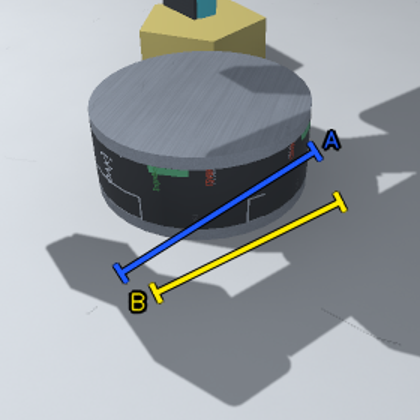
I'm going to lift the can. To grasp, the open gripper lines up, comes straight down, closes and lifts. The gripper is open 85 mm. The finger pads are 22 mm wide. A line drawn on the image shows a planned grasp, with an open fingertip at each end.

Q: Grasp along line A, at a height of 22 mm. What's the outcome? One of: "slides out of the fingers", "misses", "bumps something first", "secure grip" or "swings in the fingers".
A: bumps something first
